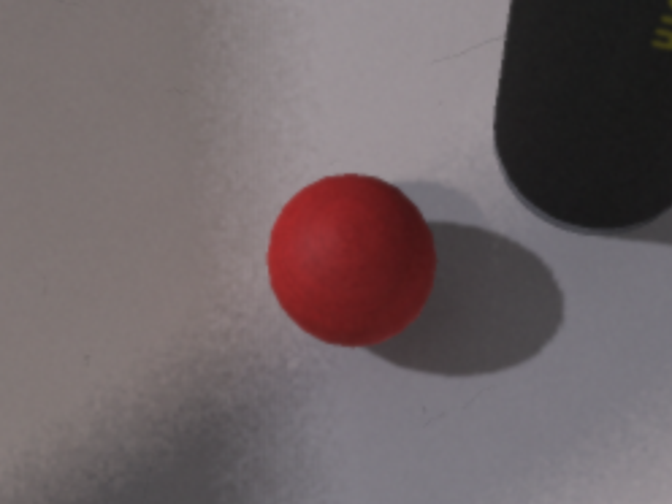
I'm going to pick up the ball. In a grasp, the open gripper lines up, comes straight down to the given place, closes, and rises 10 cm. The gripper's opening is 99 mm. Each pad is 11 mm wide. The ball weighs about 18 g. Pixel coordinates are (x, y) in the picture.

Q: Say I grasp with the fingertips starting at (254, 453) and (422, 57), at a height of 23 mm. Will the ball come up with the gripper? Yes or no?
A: Yes
